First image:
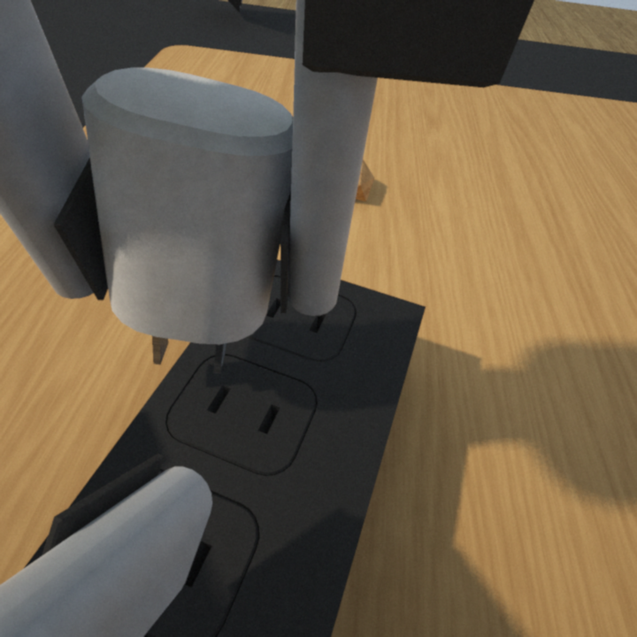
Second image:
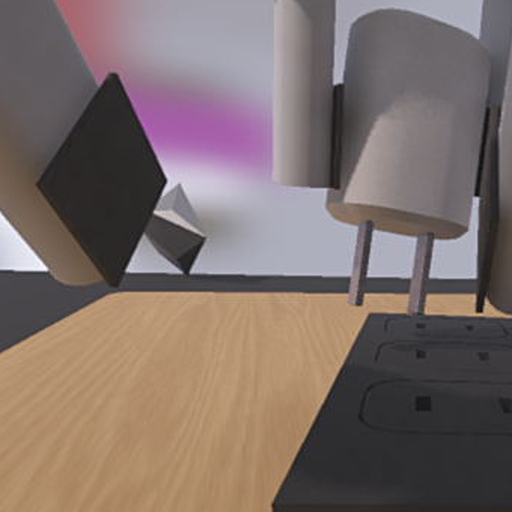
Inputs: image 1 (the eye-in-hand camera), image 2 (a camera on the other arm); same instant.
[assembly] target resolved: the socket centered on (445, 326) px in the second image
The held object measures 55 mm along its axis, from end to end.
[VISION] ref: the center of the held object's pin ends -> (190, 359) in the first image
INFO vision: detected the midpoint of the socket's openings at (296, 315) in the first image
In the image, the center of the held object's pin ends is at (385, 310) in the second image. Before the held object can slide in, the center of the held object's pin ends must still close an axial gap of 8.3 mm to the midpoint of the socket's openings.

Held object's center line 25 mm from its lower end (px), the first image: (193, 270)
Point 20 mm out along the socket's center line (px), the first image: (299, 260)
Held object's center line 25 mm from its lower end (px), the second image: (402, 187)
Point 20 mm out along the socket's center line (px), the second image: (449, 248)
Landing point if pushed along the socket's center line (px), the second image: (384, 350)
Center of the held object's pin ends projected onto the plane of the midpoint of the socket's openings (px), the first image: (195, 379)
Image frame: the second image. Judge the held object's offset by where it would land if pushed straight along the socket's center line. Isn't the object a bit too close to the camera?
Yes
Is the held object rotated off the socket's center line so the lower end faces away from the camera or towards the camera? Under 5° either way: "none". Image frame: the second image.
Towards
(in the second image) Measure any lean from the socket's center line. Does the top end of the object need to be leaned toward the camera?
Yes
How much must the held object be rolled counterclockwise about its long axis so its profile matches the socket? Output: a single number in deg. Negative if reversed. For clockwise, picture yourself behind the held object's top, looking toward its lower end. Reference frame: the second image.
-19
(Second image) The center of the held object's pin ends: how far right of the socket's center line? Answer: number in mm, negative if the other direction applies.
-13.6
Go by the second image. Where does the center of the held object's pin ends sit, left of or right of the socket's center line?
Left
